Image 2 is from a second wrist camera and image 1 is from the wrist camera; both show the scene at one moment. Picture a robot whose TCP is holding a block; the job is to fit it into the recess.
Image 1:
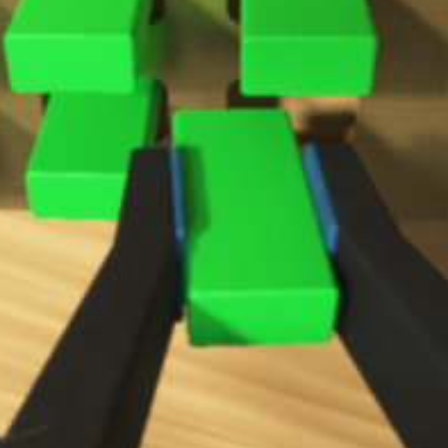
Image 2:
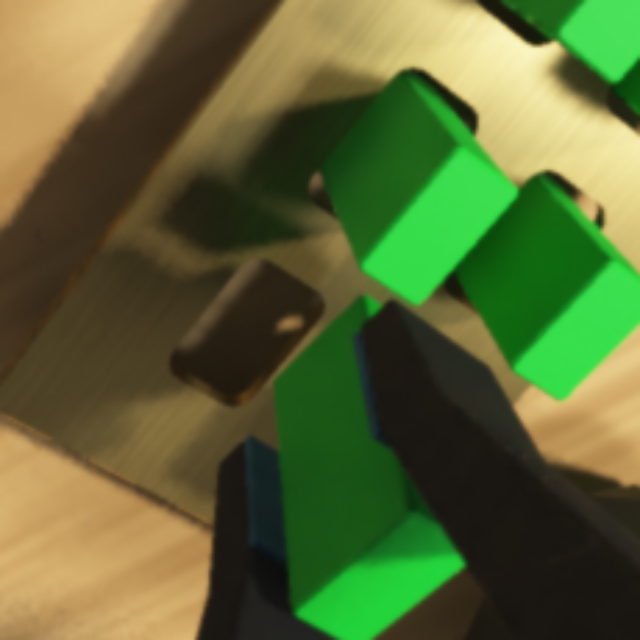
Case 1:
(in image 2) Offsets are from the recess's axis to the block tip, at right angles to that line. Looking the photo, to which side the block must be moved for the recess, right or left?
Left
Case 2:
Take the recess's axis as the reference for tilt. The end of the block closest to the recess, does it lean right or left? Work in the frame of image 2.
It leans right.
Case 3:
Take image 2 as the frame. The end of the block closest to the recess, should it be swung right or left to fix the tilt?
It should be swung left.
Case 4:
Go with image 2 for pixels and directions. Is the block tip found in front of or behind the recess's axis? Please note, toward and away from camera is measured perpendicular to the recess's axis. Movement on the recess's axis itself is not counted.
In front
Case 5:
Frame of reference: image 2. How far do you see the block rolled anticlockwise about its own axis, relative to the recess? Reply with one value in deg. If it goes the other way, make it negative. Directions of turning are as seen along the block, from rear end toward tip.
-2
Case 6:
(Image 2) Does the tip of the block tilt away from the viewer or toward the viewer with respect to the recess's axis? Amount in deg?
Toward, 5°
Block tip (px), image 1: (229, 133)
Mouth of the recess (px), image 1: (291, 112)
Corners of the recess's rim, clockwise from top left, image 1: (226, 77), (361, 79), (353, 146), (225, 144)
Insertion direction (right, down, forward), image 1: [0.08, -0.56, 0.82]
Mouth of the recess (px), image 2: (246, 335)
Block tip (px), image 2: (342, 355)
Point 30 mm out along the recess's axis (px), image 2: (275, 494)
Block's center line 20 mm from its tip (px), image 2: (365, 484)
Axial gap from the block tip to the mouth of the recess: 12 mm
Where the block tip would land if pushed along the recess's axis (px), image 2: (325, 302)
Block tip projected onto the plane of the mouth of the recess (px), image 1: (230, 82)
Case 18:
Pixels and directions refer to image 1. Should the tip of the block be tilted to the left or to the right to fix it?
The tip should be tilted to the right.
